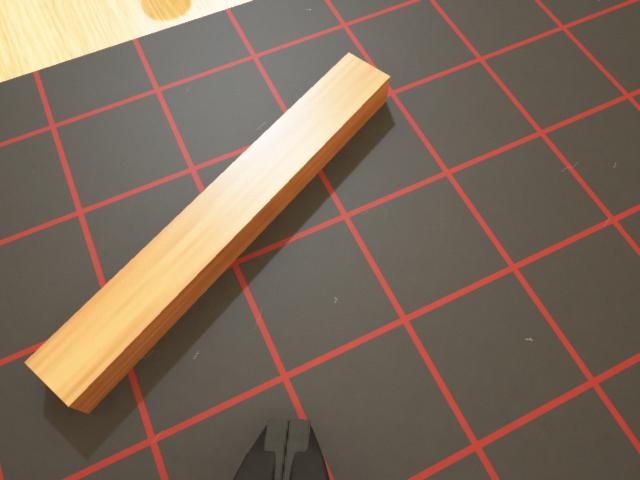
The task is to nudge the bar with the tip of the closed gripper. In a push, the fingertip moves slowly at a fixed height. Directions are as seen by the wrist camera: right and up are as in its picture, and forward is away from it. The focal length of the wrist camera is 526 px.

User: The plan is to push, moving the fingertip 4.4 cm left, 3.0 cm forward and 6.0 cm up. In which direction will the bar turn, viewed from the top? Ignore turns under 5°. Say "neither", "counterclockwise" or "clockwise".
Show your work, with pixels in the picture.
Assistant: The push goes from (289, 433) to (172, 236).
In the picture, it goes mostly up.
The center of mass is at (235, 210).
The push's line passes left of the center of mass.
Pushing up, left of the center of mass, turns it clockwise.
Answer: clockwise
